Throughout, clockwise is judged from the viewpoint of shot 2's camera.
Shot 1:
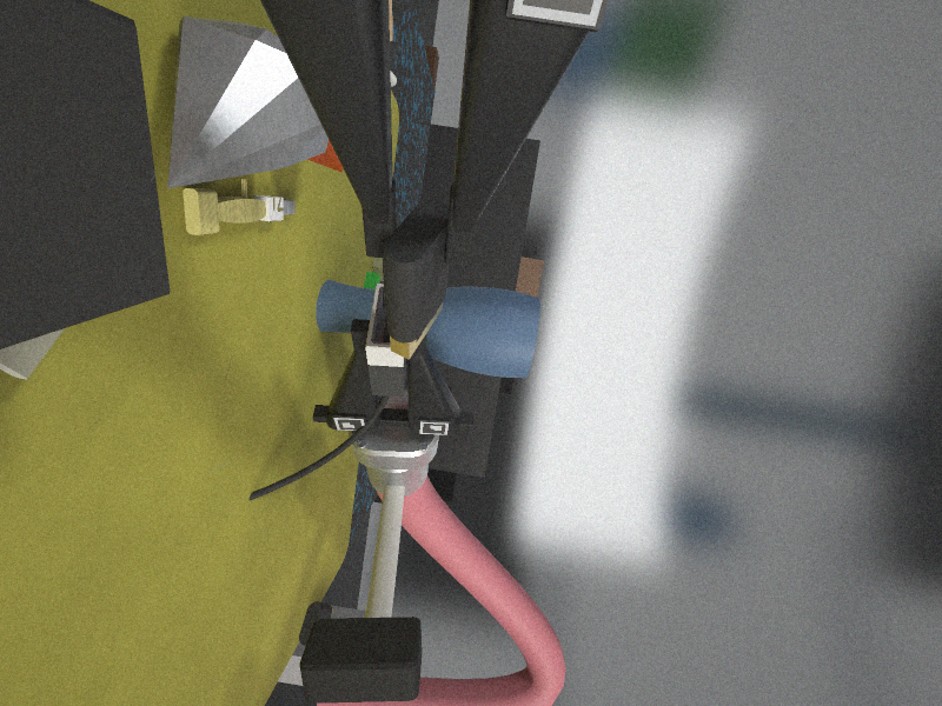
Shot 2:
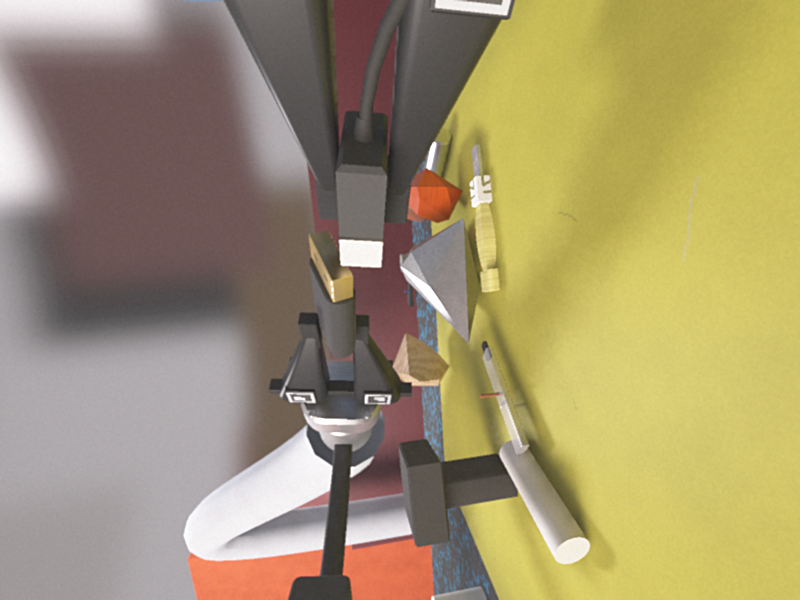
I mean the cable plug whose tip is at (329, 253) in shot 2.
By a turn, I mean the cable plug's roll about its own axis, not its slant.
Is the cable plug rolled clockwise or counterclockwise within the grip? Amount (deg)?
25.1° counterclockwise
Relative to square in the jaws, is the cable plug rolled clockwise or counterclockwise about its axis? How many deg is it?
25.1° counterclockwise
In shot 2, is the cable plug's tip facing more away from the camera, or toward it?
toward
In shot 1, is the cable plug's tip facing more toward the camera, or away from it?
away
